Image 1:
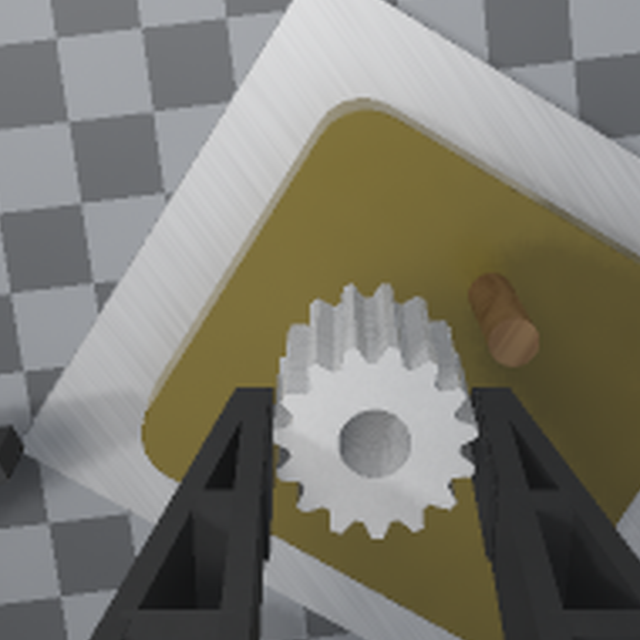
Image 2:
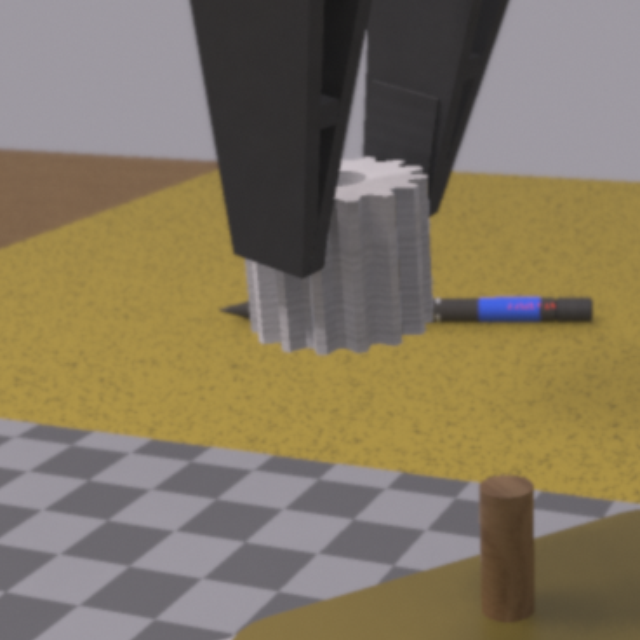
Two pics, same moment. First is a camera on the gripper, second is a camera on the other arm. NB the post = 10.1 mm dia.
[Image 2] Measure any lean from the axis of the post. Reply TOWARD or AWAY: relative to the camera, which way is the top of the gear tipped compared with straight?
TOWARD
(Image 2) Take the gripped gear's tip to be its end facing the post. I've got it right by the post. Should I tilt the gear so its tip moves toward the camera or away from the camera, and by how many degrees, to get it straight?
Tip toward the camera, 2°
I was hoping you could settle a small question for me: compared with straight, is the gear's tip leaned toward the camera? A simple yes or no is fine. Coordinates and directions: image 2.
No
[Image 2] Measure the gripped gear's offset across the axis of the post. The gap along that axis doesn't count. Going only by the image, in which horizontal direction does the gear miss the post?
Leftward
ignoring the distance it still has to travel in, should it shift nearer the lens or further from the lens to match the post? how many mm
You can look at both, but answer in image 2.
further from the lens, 21 mm
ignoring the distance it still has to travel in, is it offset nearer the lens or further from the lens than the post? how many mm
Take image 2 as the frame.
nearer the lens, 21 mm
